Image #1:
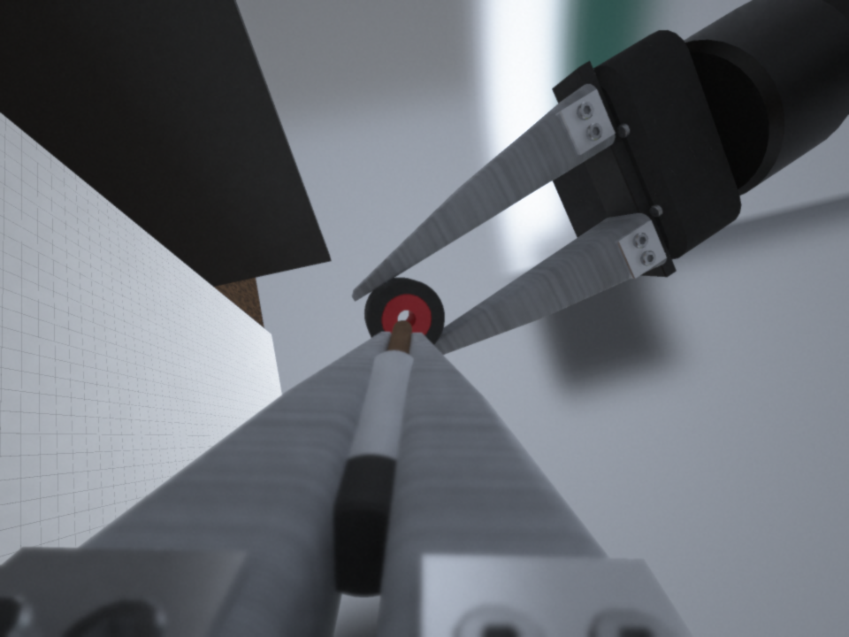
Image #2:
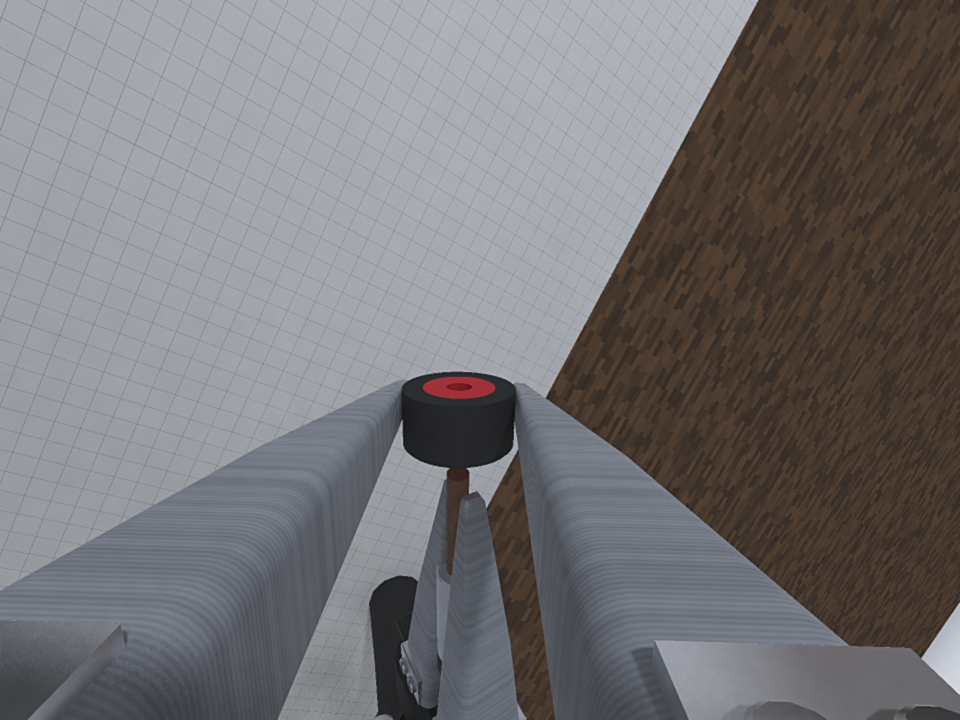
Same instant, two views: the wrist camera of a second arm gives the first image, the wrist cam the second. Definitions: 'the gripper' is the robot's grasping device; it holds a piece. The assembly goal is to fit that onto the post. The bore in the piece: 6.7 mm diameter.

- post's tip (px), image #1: [402, 329]
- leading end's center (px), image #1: [406, 319]
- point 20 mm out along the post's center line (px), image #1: [405, 314]
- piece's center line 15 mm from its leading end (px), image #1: [400, 313]
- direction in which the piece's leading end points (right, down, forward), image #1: [0.21, 0.15, -0.97]
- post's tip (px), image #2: [458, 473]
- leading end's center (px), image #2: [458, 443]
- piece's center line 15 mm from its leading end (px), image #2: [459, 390]
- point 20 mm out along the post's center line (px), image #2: [458, 414]
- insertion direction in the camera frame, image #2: [-0.03, 0.89, 0.46]
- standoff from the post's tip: 11.3 mm
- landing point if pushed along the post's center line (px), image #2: [458, 476]
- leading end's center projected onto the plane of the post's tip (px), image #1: [405, 328]

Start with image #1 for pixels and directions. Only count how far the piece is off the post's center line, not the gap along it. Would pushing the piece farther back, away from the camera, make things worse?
No

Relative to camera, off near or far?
Near

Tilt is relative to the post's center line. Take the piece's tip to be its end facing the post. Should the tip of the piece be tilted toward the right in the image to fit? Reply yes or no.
no

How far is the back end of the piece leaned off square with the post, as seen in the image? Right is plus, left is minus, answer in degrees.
-10°

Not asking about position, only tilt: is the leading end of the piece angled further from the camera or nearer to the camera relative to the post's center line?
nearer

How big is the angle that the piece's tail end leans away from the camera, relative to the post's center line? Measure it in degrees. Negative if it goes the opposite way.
+8
